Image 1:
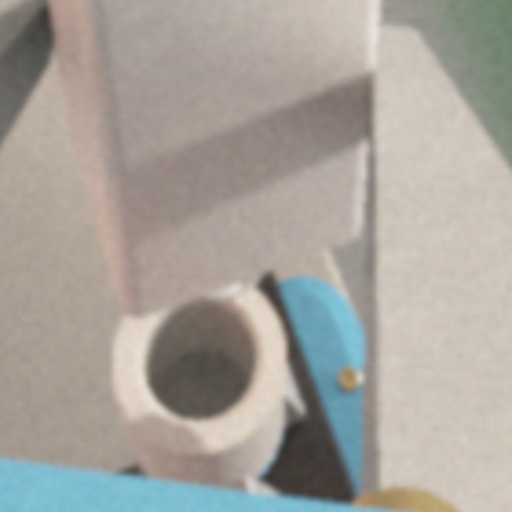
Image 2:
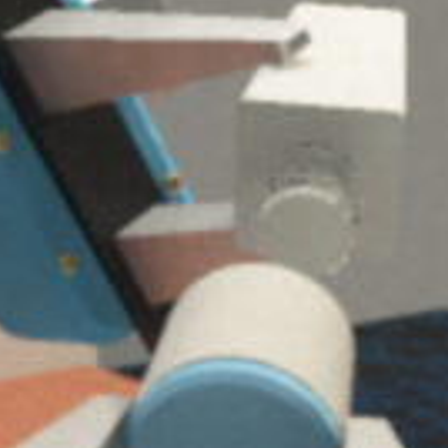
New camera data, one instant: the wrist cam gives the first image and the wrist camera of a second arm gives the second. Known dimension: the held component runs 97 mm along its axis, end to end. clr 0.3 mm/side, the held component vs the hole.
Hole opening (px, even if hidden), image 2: (259, 348)
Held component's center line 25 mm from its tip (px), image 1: (207, 153)
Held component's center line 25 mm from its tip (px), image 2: (318, 176)
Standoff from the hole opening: 28.0 mm
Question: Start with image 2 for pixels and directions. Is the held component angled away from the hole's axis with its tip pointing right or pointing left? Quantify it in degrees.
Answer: Left, 1°
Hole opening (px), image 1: (199, 356)
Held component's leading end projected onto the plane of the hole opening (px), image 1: (217, 324)
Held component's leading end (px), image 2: (303, 236)
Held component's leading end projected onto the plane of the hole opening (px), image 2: (286, 325)
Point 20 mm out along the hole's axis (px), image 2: (275, 281)
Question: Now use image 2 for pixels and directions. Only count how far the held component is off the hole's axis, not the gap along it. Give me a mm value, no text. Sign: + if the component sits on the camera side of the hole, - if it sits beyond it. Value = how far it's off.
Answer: 4.4
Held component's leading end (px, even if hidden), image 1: (212, 245)
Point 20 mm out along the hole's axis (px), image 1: (194, 304)
